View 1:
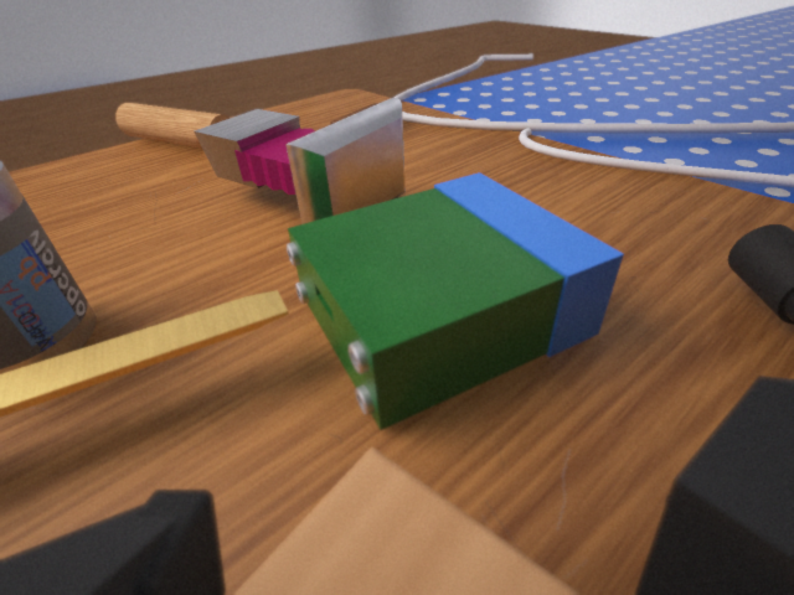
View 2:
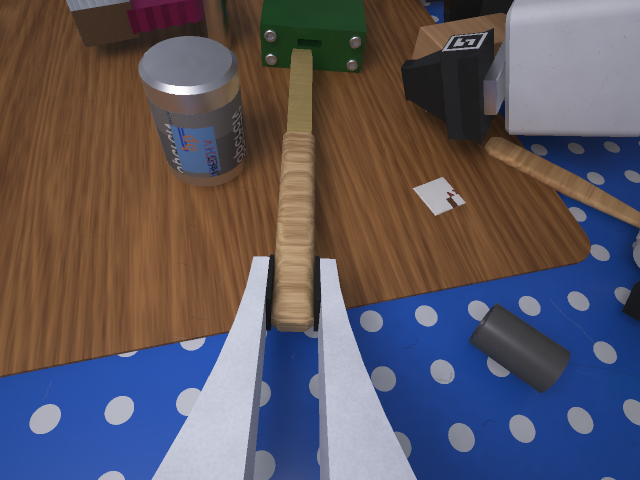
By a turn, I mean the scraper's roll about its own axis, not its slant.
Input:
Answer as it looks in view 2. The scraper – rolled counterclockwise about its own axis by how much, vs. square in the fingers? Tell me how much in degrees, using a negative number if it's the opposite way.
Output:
0.0
